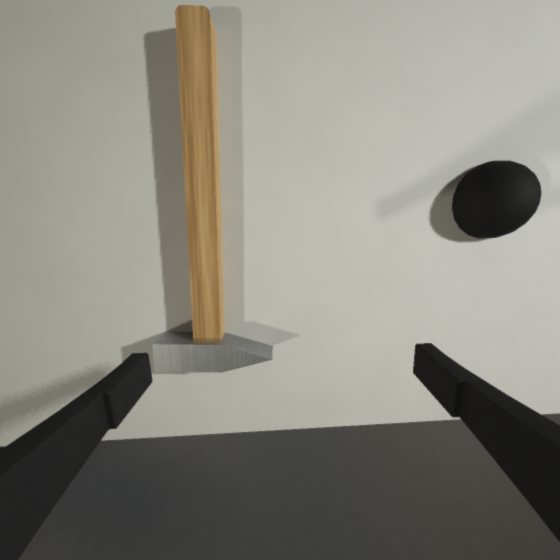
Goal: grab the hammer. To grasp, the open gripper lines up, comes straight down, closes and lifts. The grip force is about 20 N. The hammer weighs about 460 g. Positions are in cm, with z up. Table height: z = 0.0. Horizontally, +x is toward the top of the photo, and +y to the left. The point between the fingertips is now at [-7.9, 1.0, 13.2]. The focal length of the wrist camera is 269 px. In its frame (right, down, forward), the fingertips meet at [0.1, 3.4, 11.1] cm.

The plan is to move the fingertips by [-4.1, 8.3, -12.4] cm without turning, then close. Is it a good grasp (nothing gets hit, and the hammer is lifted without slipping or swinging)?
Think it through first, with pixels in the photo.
Open fingertips: [126, 334] and [247, 330]
Their height above the table: 0.8 cm
Way in: clear.
The fingers overlap it by 1.8 cm from their tips.
Width at the pads: 5.5 cm
Once gripped, the pads press on it head-on.
Weight: about 460 g
Center of mass: [205, 332], 1.1 cm horizontally from the middle of where it's gripped
The pads can hold that.
Answer: Yes
